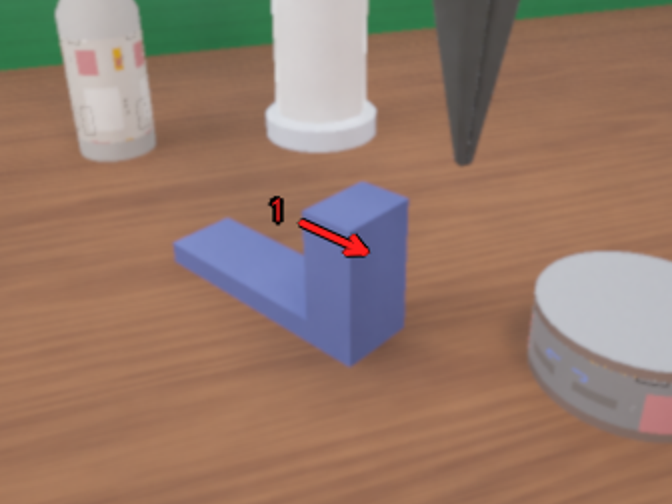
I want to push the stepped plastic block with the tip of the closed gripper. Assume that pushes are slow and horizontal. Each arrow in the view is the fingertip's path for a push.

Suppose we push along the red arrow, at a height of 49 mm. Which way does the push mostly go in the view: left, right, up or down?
right

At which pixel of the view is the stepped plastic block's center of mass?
(314, 272)

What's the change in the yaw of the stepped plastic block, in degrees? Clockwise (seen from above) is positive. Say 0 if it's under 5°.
0
